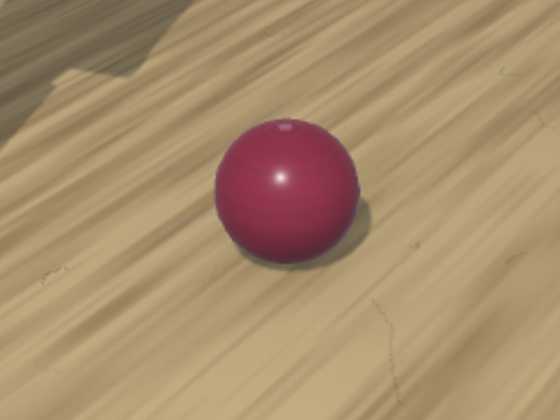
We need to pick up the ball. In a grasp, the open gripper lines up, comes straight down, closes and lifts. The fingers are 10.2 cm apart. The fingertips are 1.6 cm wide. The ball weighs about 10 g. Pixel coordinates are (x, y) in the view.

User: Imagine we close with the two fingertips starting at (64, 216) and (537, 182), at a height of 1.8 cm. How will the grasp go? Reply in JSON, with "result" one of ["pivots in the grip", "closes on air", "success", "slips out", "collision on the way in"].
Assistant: {"result": "success"}
